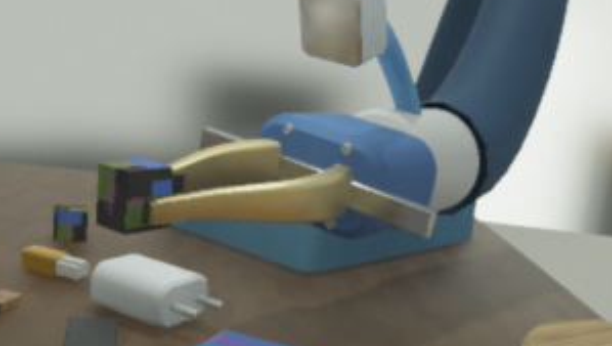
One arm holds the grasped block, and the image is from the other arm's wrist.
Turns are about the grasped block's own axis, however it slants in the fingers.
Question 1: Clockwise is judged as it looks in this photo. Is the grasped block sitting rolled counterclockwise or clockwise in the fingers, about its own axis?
counterclockwise
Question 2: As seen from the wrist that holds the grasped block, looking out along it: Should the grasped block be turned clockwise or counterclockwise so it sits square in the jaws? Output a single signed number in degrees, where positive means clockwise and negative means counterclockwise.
-6
